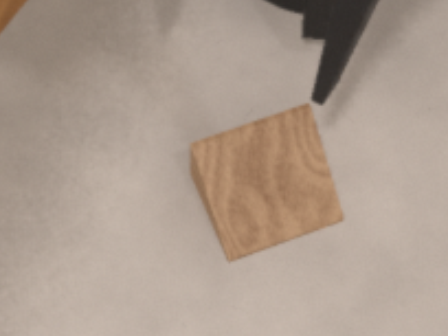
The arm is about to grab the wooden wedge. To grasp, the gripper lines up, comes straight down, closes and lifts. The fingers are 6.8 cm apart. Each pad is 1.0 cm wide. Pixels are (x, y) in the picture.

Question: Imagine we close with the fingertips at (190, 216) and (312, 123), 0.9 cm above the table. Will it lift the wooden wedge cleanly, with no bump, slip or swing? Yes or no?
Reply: Yes
